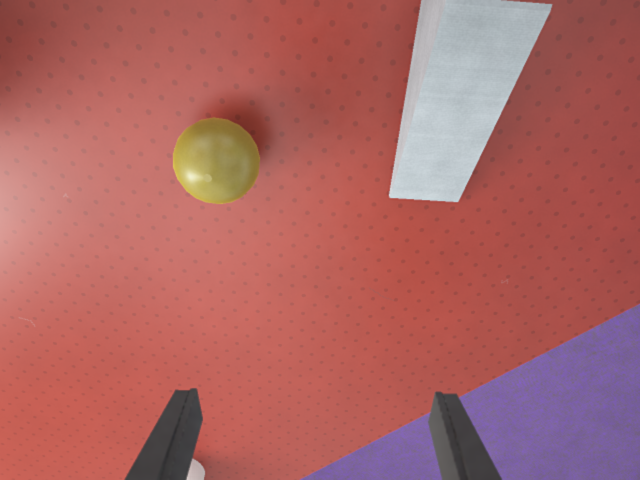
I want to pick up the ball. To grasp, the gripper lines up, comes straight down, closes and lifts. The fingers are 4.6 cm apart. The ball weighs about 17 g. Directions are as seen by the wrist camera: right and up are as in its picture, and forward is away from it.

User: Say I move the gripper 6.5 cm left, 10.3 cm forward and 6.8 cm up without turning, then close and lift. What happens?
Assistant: A finger hits the ball on the way in.
